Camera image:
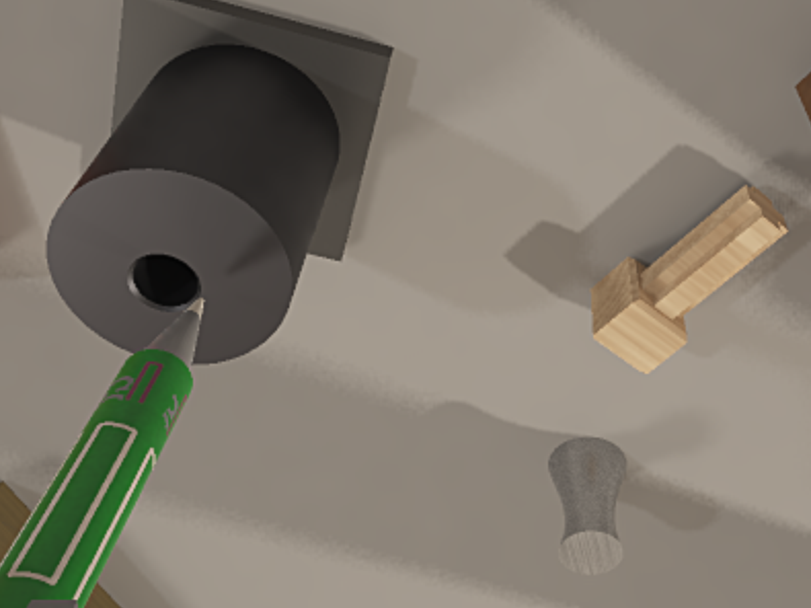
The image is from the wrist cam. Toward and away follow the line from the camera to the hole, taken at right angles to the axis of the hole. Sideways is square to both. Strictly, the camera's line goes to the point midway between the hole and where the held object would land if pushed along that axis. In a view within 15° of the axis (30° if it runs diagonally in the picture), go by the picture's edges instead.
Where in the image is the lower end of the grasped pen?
(200, 300)

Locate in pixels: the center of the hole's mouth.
(164, 283)

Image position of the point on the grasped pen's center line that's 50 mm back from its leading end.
(56, 560)

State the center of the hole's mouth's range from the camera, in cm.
16.5 cm

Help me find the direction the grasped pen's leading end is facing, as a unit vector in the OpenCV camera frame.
[0.00, -0.41, 0.91]

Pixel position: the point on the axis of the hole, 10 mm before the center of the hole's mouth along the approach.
(141, 327)

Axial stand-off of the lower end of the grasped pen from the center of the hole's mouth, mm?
4 mm

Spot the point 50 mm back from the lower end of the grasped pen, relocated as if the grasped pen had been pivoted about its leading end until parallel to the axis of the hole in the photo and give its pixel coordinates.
(62, 604)

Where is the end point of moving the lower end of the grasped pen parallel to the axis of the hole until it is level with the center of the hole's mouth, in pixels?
(208, 283)

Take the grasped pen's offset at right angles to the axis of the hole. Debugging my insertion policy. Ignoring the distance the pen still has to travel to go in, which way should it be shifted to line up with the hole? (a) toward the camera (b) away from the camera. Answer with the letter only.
b

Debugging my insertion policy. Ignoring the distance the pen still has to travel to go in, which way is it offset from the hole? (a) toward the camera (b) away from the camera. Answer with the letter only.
a

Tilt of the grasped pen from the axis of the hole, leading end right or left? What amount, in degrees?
Right, 3°

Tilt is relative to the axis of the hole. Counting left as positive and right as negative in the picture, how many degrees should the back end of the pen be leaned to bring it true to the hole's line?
-3°

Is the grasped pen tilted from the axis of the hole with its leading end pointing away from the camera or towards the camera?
Away

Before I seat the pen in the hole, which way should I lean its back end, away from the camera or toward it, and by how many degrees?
Away from the camera, by 7 degrees.
